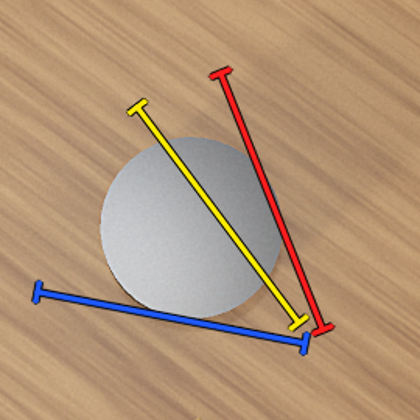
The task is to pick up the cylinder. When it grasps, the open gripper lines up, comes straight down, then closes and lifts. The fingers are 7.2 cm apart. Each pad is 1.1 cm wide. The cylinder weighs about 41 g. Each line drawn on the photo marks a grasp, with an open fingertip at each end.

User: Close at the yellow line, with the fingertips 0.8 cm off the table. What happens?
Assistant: It's held firmly, and lifts cleanly.
